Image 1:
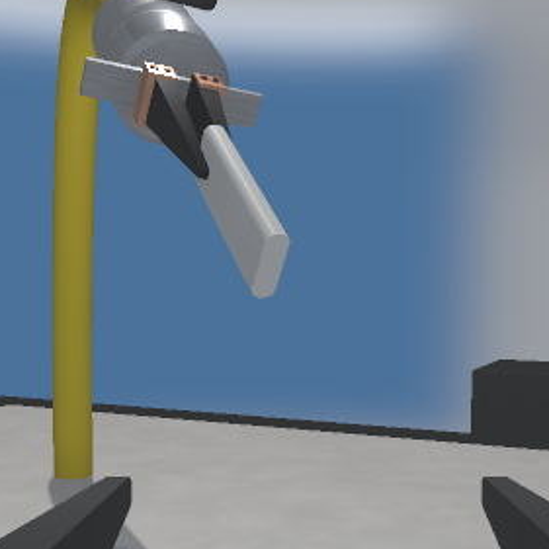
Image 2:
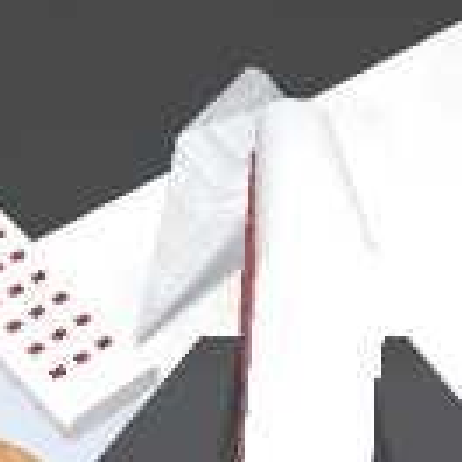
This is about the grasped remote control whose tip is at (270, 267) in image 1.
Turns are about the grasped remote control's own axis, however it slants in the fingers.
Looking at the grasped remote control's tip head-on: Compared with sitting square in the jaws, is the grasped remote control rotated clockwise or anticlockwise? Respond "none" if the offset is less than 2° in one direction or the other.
anticlockwise

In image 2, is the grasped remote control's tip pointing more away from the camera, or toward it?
away

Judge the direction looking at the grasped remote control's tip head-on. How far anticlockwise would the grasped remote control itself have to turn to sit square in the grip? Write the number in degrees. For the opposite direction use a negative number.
-4

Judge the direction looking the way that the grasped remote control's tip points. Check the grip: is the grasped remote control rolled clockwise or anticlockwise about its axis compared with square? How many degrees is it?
clockwise, 4°
